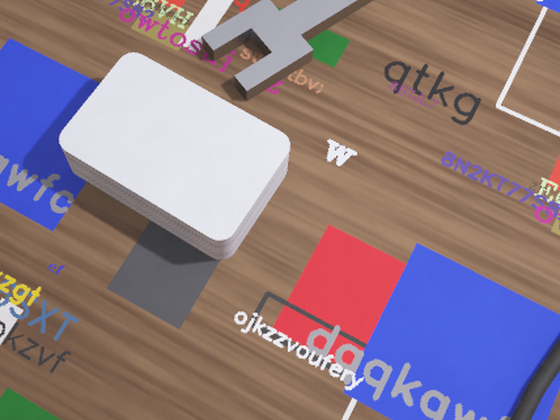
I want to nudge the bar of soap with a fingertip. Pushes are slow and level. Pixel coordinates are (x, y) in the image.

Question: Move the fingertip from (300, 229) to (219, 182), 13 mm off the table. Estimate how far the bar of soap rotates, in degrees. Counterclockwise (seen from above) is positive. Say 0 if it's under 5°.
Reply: 0

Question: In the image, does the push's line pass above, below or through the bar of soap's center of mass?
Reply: Through it

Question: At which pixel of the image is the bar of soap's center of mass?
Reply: (176, 154)

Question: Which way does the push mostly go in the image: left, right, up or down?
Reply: left
